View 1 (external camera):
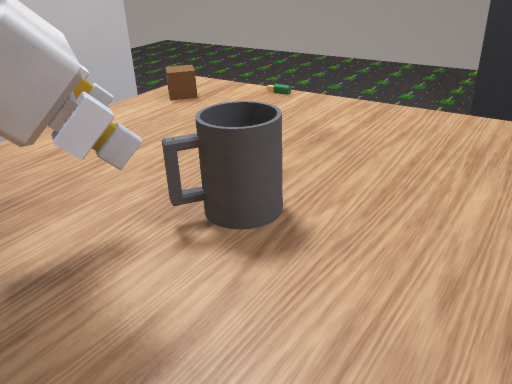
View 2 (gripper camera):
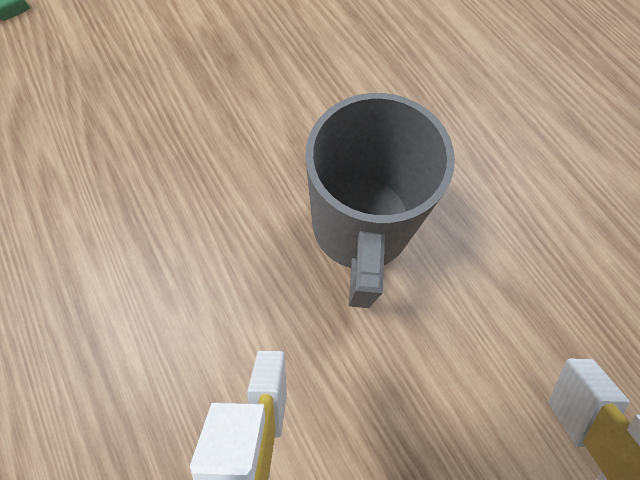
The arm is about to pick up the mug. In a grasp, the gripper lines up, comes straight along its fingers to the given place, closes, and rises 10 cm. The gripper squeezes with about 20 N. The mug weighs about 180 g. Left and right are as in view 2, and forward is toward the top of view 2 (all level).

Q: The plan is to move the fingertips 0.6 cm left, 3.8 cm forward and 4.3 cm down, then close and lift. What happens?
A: It's held firmly, and lifts cleanly.

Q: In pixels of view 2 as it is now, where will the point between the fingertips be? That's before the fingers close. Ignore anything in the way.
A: (379, 291)

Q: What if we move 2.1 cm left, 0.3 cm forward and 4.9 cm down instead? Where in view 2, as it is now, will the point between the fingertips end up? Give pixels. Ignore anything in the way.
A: (351, 364)

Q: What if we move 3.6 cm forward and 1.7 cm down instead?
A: (402, 284)

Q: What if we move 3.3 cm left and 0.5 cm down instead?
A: (325, 376)

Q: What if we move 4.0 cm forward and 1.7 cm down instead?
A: (401, 275)
